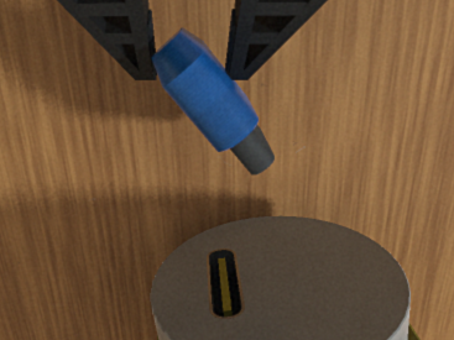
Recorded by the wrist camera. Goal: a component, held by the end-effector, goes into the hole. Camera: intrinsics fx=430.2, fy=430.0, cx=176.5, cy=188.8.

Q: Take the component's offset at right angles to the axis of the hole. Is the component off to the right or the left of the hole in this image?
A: The right

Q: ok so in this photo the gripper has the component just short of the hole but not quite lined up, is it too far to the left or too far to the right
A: too far to the right

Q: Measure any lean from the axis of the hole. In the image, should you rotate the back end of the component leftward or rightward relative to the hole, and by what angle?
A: Rightward, 32°

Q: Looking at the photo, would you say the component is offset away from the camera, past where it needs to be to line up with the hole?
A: Yes

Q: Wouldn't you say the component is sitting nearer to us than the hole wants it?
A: No

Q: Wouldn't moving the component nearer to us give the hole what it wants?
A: Yes
